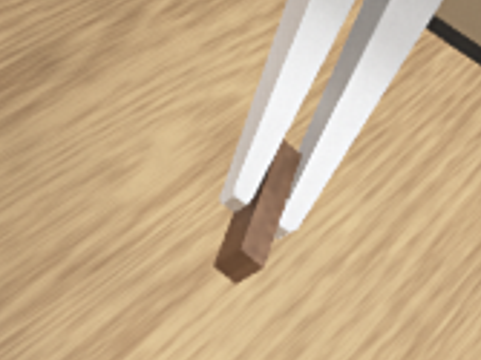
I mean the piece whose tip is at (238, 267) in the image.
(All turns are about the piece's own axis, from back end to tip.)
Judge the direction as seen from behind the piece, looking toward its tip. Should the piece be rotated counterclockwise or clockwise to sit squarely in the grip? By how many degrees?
9° clockwise
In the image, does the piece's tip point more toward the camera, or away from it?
Toward
